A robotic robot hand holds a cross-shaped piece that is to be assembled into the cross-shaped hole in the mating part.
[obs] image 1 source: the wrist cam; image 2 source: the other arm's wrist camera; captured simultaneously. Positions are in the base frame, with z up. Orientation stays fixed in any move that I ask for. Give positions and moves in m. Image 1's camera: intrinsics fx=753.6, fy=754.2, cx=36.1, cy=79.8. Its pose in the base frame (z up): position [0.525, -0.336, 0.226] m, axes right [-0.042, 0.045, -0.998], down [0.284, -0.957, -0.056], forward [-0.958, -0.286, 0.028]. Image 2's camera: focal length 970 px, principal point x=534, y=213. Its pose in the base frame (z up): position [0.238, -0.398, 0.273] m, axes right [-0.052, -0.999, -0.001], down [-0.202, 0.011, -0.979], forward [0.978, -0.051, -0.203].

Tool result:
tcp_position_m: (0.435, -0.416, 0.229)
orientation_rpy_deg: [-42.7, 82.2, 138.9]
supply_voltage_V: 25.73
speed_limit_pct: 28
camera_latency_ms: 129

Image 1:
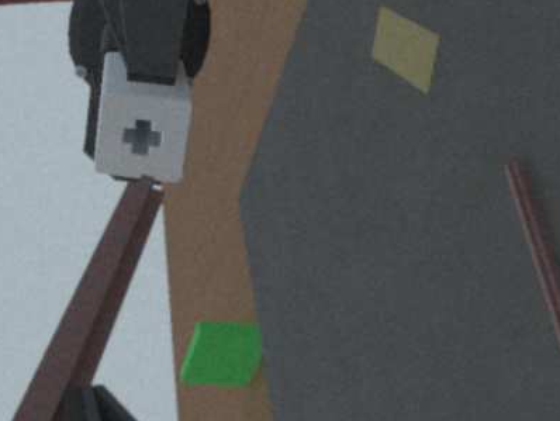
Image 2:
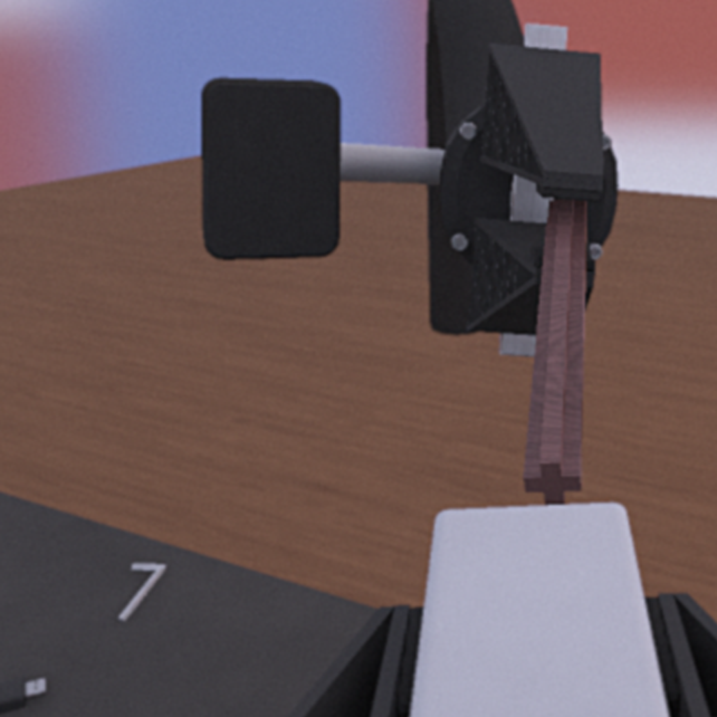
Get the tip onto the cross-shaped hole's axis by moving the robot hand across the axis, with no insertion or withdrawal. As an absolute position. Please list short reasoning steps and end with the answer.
Now at (0.435, -0.416, 0.229)
Move by (0.000, 0.003, 0.000)
x: 0.435 + 0.000 = 0.435
y: -0.416 + 0.003 = -0.413
z: 0.229 + 0.000 = 0.229
Final answer: (0.435, -0.413, 0.229)
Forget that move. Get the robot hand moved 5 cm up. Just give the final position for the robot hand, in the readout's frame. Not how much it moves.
(0.435, -0.416, 0.279)
